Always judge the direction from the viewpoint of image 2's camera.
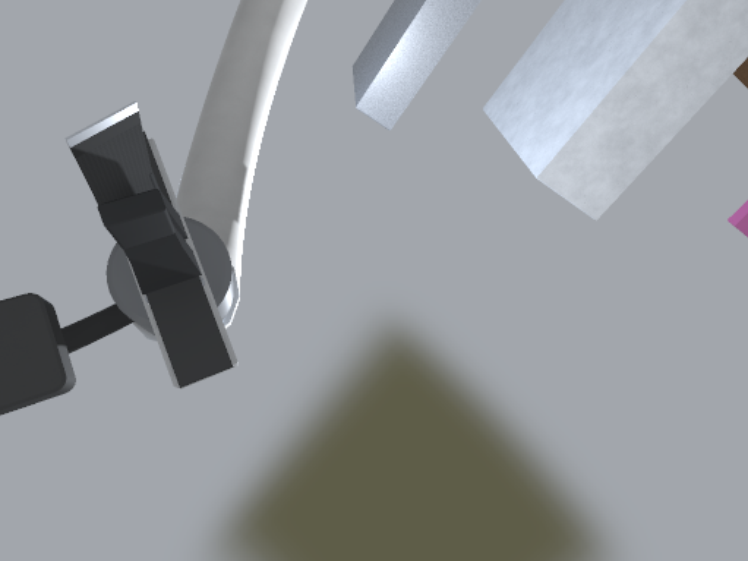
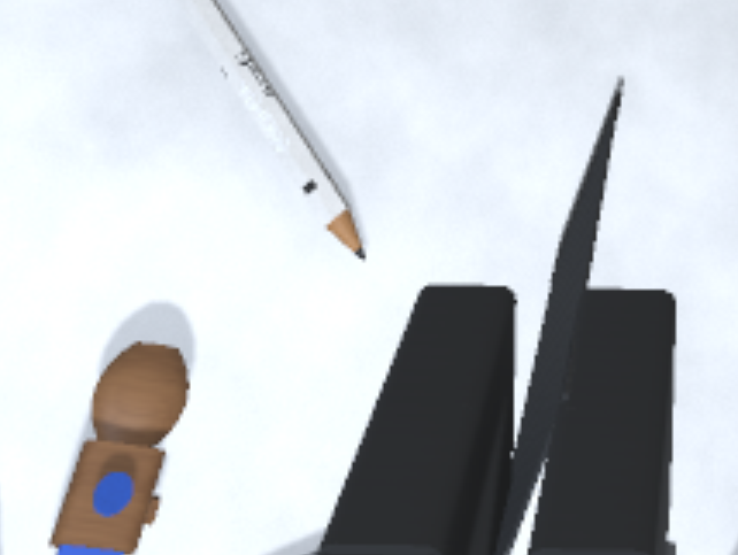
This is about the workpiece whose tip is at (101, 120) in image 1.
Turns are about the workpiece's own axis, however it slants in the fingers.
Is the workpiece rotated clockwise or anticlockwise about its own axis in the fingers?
clockwise
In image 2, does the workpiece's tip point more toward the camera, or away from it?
away
